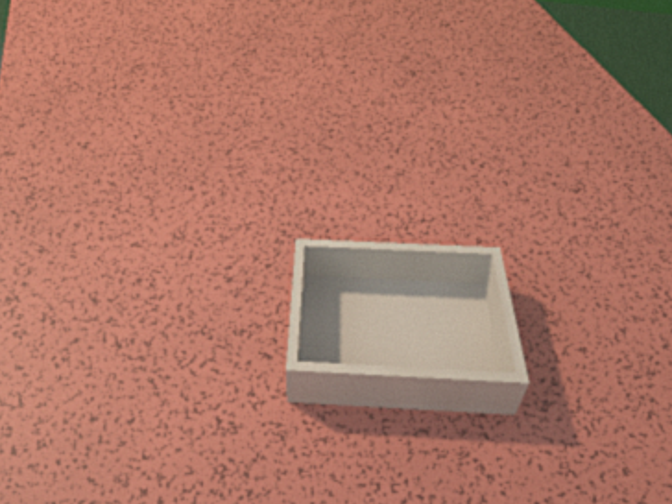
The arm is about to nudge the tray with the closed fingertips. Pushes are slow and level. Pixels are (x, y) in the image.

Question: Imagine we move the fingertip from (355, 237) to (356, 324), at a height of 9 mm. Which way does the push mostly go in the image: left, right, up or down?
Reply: down

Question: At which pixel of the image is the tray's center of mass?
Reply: (397, 326)

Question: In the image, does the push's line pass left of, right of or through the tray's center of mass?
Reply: Left of it

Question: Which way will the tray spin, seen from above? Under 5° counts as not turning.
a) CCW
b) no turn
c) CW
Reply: a
